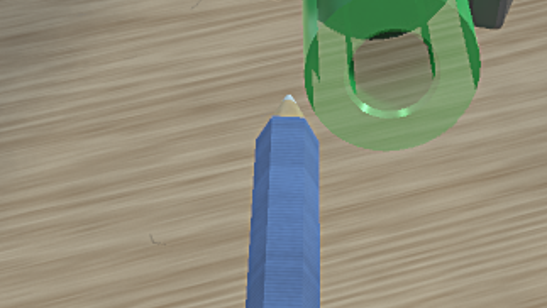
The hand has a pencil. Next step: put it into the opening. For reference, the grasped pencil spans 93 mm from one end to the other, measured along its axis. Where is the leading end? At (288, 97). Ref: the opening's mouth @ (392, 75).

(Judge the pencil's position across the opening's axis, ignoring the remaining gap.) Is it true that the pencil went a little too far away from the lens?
Yes
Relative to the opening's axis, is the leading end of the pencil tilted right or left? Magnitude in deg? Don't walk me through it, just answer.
1.4° right
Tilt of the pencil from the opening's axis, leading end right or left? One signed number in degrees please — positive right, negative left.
1.4
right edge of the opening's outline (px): (435, 71)
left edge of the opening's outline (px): (348, 78)
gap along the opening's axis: 0.2 mm
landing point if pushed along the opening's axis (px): (288, 96)
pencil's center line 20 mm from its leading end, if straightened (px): (289, 186)
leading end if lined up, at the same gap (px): (392, 75)
